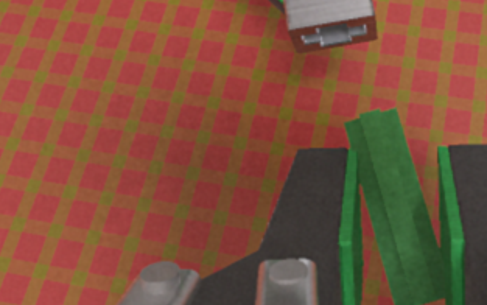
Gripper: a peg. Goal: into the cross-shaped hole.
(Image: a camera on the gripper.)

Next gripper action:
Tilt the peg's back end 6° left, pivoting on its tip. Shift the peg 3.6 mm left and 3.0 mm to the near side. Then push it straight in.
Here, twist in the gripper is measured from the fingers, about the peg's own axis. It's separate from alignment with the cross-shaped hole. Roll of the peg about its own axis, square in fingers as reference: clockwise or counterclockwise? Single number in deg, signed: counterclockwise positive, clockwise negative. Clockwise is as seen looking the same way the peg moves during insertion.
0
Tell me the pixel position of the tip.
(370, 117)
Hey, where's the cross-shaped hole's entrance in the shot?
(334, 35)
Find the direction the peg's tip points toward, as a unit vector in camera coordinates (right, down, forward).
[-0.27, -0.89, 0.37]
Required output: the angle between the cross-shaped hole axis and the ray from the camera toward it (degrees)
73°
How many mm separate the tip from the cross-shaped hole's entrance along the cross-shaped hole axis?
14.1 mm
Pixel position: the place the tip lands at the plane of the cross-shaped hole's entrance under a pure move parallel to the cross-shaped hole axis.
(356, 36)
